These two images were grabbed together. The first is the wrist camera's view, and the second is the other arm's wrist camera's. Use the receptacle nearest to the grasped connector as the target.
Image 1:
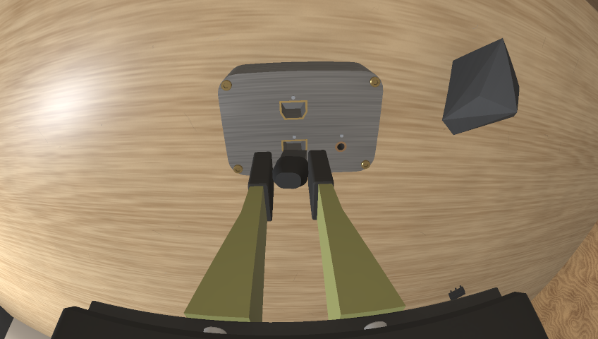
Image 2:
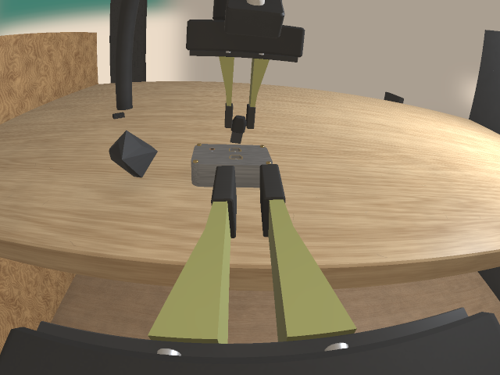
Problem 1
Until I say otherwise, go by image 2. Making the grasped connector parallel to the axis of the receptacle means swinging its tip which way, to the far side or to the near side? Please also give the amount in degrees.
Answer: near side, 12°
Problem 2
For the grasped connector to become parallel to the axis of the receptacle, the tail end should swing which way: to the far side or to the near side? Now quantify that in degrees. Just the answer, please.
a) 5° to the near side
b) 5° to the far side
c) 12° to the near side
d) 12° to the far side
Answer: d
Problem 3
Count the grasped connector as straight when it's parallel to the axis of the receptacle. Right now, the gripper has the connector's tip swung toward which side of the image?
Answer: Left
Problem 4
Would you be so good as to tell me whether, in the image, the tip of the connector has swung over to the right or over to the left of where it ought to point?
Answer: It has swung 8° over to the left.
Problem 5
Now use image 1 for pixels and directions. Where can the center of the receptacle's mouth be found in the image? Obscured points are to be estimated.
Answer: (294, 148)
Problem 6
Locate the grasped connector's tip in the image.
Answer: (295, 157)
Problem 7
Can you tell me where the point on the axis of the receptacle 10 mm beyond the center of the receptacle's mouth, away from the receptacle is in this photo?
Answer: (295, 156)
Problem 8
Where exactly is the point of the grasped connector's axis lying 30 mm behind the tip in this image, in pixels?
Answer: (289, 178)
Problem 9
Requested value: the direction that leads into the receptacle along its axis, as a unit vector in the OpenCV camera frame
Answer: [-0.03, -0.55, 0.83]
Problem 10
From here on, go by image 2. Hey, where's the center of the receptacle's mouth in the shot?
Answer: (234, 149)
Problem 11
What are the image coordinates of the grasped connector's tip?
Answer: (235, 141)
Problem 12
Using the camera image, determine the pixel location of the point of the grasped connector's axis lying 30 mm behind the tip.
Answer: (240, 119)
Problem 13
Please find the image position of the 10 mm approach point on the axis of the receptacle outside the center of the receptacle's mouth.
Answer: (235, 141)
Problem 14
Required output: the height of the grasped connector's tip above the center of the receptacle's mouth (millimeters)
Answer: 10.4 mm
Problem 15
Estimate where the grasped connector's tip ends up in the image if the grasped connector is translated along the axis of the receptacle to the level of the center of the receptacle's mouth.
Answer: (234, 149)
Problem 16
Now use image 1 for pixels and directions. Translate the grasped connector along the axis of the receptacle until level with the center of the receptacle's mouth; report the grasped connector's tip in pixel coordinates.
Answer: (294, 148)
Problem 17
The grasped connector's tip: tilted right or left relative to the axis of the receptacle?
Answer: right
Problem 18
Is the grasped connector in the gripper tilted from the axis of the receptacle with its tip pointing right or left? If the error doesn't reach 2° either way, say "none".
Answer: right
